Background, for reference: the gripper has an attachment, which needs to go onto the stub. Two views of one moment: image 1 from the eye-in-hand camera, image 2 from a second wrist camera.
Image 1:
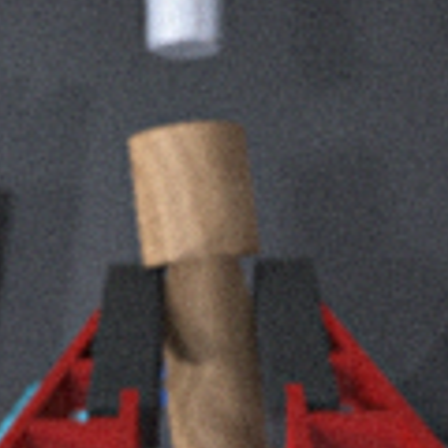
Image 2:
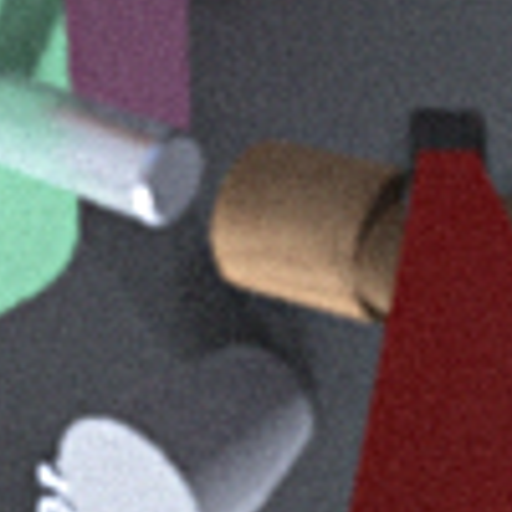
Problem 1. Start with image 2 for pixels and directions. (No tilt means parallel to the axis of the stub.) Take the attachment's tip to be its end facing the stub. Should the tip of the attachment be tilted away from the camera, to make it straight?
No
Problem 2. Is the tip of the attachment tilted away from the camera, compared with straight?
Yes
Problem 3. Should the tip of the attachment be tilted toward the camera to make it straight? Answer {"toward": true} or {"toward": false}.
{"toward": true}
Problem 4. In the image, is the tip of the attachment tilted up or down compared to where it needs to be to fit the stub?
down
